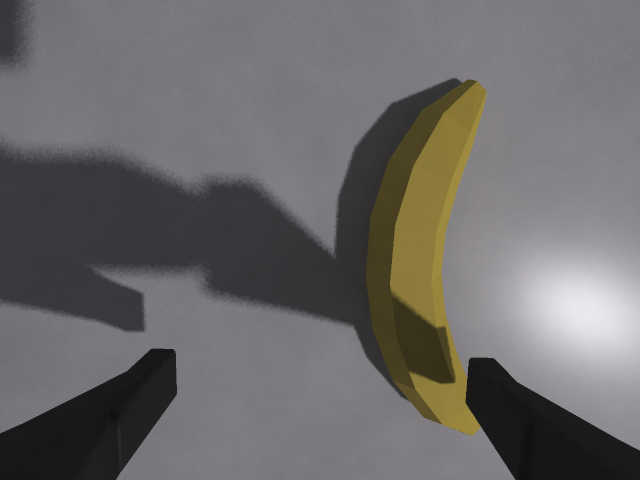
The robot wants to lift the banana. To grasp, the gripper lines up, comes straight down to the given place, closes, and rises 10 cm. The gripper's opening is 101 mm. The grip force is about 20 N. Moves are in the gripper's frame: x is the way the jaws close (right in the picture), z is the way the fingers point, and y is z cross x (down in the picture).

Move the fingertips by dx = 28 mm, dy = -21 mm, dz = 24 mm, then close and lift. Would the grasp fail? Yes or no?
No

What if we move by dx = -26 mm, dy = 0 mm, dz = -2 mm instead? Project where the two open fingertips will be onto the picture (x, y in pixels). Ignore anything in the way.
(99, 373) and (393, 382)

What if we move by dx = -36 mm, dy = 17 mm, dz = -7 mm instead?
(64, 427) and (363, 436)
